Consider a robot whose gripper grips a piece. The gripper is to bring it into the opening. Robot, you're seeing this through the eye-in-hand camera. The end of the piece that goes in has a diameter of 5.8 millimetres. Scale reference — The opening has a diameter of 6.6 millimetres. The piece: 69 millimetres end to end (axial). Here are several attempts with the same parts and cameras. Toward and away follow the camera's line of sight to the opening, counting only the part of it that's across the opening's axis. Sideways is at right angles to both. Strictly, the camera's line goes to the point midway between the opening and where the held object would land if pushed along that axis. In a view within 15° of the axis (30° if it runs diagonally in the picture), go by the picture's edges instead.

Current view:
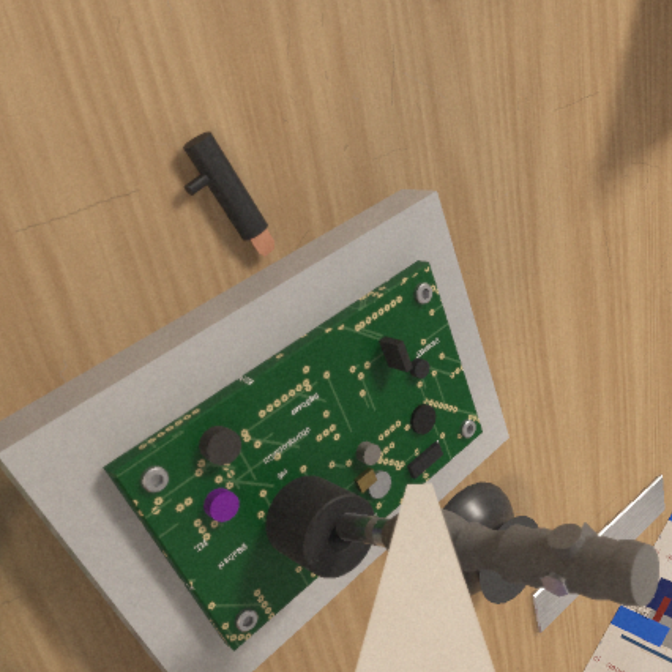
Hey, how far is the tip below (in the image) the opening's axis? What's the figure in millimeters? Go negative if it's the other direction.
-2.4
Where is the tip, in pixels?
[346, 526]

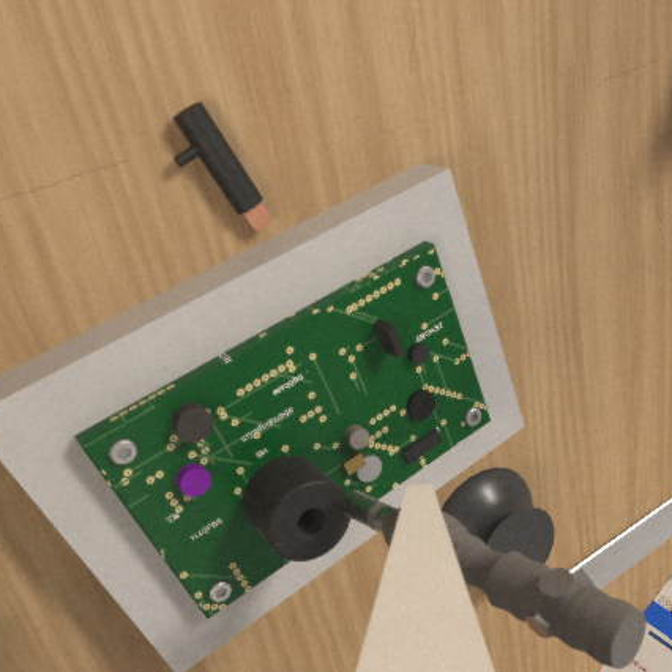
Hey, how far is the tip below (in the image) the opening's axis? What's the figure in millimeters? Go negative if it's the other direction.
-8.5
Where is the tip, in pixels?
[351, 502]

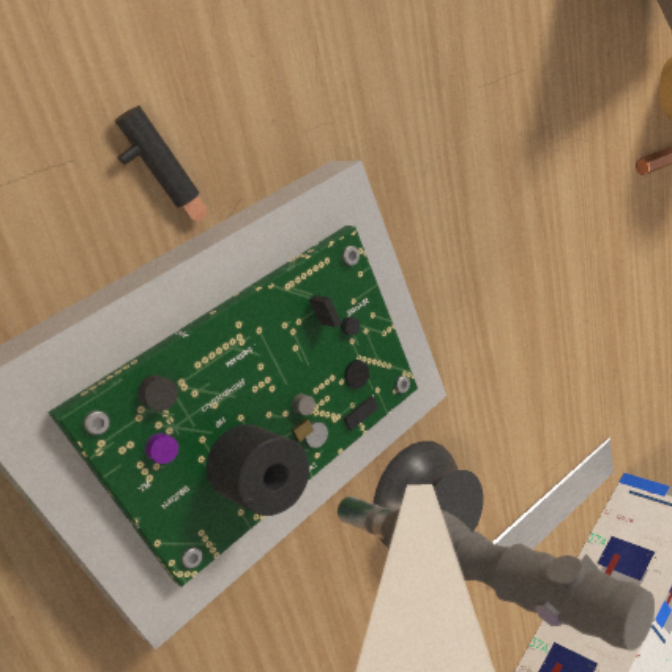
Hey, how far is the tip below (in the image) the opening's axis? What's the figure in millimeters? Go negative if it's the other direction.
-0.2
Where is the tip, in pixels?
[347, 509]
